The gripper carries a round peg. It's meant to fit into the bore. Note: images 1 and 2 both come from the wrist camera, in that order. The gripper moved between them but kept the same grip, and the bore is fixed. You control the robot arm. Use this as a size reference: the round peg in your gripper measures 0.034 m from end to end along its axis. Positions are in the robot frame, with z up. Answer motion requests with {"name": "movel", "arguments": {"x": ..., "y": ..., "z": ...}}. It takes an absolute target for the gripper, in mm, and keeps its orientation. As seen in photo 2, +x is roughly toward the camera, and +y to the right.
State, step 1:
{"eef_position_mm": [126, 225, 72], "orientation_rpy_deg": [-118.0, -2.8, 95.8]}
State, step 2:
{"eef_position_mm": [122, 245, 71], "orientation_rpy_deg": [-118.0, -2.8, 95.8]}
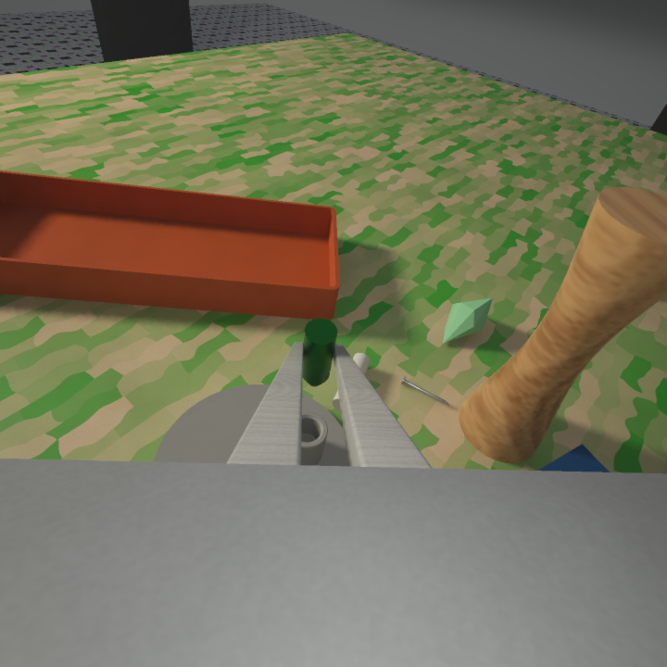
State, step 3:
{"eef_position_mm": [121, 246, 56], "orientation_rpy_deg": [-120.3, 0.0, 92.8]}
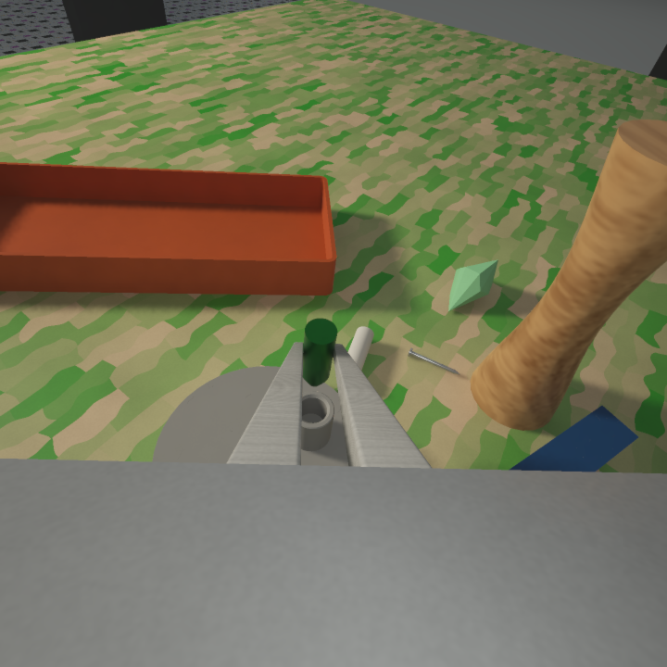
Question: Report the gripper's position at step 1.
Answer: [126, 225, 72]
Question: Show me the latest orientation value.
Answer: [-120.3, 0.0, 92.8]
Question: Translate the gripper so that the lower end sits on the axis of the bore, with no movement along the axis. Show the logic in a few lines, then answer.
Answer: Now at [121, 246, 56]
Move by [4, 0, 0]
x: 121 + 4 = 125
y: 246 + 0 = 246
z: 56 + 0 = 56
=> {"name": "movel", "arguments": {"x": 125, "y": 246, "z": 56}}
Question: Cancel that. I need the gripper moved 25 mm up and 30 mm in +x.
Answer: {"name": "movel", "arguments": {"x": 151, "y": 246, "z": 81}}
